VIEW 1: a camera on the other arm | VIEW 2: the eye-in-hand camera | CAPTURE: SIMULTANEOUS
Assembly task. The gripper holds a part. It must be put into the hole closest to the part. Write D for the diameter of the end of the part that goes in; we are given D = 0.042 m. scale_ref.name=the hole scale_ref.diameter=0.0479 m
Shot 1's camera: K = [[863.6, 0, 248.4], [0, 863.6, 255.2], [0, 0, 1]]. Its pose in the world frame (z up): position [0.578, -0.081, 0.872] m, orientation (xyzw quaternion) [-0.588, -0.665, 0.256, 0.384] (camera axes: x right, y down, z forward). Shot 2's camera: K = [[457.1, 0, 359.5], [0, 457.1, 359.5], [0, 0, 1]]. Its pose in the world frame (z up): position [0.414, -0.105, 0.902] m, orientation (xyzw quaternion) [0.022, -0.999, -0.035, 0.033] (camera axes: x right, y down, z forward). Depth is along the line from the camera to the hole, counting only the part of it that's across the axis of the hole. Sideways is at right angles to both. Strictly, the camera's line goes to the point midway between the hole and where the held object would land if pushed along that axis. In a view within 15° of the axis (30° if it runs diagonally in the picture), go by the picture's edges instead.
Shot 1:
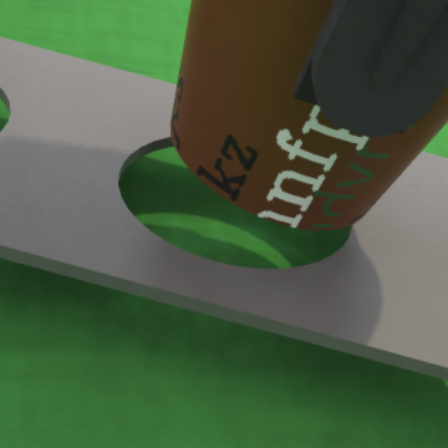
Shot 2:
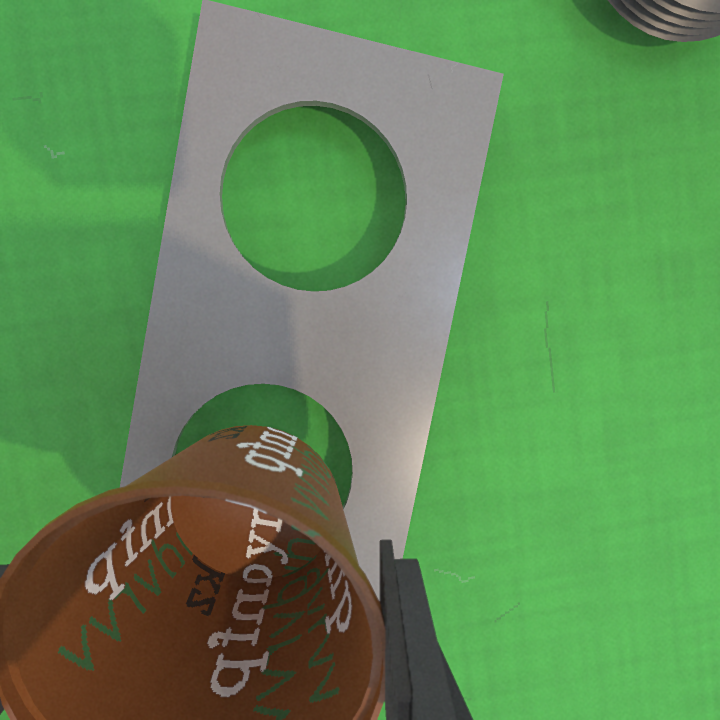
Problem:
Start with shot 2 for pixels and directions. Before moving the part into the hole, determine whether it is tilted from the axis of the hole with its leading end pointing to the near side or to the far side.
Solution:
near side
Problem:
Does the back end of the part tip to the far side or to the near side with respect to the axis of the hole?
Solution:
far side
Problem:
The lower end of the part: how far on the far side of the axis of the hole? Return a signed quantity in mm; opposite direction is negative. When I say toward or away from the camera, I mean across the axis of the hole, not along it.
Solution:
4.8
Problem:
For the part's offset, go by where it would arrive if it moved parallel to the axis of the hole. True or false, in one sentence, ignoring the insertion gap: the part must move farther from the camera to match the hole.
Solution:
False, it must not move farther from the camera.
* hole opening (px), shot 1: (237, 194)
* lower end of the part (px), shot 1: (272, 158)
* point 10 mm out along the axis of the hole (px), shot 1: (248, 152)
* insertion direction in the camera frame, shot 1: [-0.21, 0.79, 0.57]
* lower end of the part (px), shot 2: (254, 505)
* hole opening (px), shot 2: (262, 473)
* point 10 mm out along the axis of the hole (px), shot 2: (256, 486)
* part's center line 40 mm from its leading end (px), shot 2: (201, 641)
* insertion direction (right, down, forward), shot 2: [-0.07, -0.07, 1.00]
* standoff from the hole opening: 10.0 mm
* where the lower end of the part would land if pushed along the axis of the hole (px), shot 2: (260, 491)
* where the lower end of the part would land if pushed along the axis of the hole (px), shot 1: (261, 200)
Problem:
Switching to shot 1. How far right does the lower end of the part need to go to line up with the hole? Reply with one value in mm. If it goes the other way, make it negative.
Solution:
-5.0
